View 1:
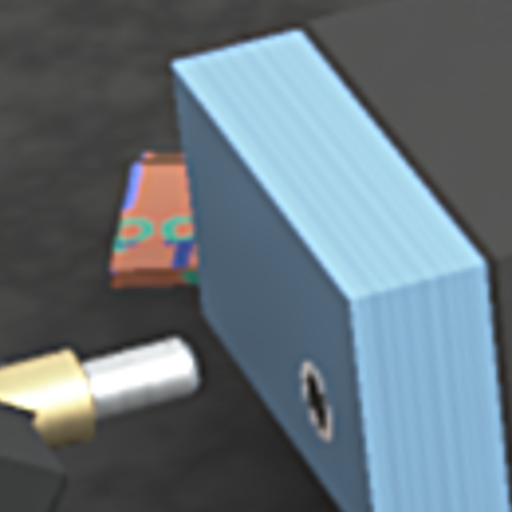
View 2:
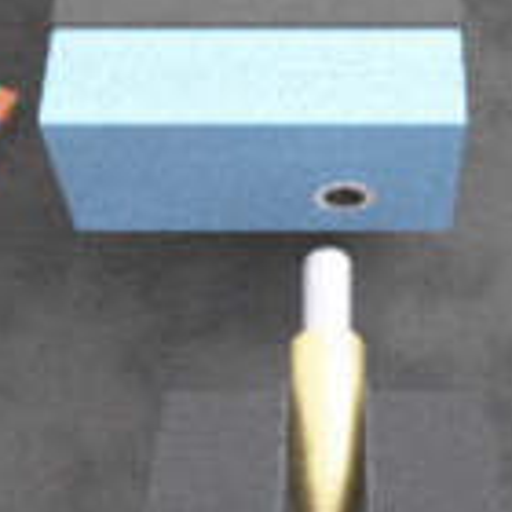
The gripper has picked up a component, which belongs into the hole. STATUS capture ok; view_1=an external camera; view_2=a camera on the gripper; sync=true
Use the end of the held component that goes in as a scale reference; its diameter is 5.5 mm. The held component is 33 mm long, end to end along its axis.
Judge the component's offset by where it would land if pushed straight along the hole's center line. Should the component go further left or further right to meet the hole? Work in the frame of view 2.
right
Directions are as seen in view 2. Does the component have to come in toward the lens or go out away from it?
out
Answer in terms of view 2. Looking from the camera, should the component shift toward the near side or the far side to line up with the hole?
Far side
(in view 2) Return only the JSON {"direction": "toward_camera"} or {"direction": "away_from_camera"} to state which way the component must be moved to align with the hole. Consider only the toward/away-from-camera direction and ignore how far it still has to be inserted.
{"direction": "away_from_camera"}
